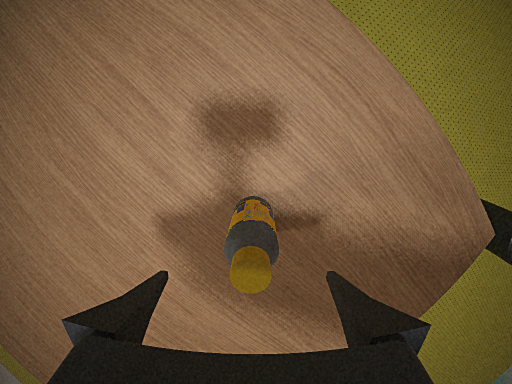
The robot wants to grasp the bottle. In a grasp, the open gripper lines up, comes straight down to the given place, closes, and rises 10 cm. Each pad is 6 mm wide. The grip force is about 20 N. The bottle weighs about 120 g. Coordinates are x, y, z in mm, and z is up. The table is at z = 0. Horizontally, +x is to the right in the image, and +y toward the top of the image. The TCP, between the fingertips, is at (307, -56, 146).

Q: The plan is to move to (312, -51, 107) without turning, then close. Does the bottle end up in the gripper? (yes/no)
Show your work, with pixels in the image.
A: Open fingertips: (189, 242) and (320, 241)
Their height above the table: 107 mm
Way in: clear.
The fingers overlap it by 22 mm from their tips.
They meet a corner or a slope.
That's too steep for friction to hold.
Answer: no

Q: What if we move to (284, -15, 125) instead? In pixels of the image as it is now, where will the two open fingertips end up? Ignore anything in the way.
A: (138, 201) and (287, 201)

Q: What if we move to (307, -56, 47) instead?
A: (199, 220) and (301, 220)

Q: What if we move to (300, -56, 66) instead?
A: (187, 227) and (296, 227)

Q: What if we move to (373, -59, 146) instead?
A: (275, 282) and (415, 270)

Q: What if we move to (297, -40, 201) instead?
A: (107, 304) and (338, 313)

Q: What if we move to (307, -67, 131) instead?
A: (177, 276) and (319, 277)

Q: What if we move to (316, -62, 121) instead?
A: (191, 264) and (329, 263)

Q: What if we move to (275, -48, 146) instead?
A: (121, 260) and (274, 265)
